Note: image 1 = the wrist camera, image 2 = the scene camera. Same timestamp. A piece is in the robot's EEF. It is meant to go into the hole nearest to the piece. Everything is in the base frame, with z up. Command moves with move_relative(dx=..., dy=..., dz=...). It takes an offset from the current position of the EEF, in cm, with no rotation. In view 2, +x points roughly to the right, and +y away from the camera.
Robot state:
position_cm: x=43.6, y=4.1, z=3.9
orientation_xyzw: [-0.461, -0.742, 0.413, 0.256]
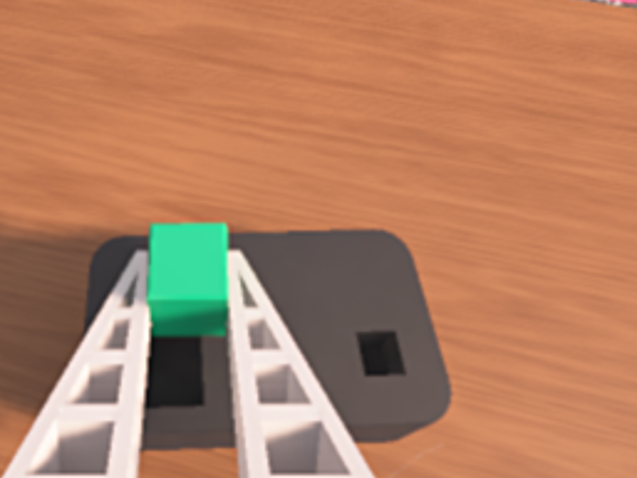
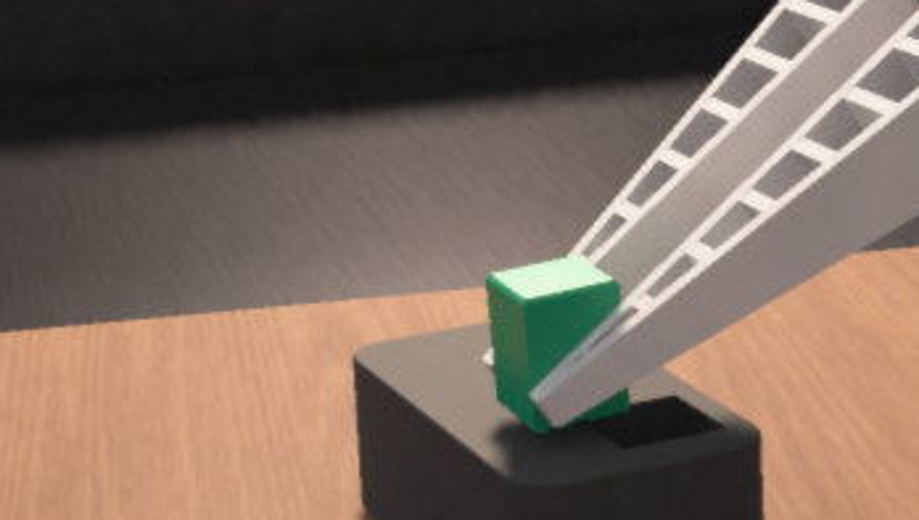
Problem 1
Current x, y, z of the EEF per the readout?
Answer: x=43.6, y=4.1, z=3.9
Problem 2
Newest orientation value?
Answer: [-0.461, -0.742, 0.413, 0.256]
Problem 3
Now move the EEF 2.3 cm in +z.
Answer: move_relative(dx=0.0, dy=0.0, dz=2.3)
